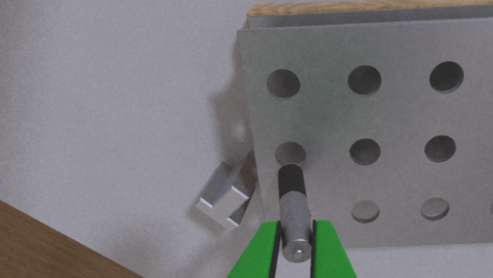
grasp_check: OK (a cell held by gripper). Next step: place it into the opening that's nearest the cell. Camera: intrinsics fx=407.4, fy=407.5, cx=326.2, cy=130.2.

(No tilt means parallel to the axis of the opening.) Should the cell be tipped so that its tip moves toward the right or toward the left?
Its tip should move toward the right.
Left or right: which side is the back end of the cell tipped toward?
Right
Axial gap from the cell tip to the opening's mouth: 2.5 mm
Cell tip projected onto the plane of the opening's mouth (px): [290, 169]
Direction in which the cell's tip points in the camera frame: [-0.14, -0.49, 0.86]
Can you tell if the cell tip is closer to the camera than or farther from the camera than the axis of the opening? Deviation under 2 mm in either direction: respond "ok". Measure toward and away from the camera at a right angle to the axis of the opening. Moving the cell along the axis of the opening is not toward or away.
Farther
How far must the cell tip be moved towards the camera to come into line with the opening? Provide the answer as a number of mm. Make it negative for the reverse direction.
6.9
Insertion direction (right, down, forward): [0.00, -0.46, 0.89]
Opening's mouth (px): [290, 155]
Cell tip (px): [290, 172]
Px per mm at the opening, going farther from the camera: 2.1
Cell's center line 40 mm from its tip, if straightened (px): [280, 239]
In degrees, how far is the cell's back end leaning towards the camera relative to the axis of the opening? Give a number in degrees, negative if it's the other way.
-1.4
